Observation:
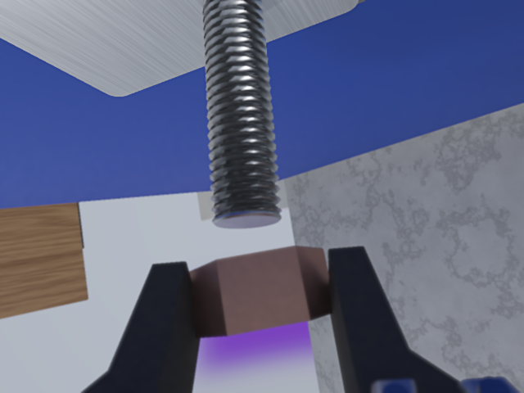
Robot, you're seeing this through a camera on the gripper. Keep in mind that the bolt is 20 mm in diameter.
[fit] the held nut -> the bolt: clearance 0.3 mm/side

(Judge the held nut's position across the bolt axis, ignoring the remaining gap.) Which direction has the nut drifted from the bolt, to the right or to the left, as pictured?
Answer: It has drifted to the right.
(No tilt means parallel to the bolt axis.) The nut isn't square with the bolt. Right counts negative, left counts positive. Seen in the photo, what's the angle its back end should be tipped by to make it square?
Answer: 6°
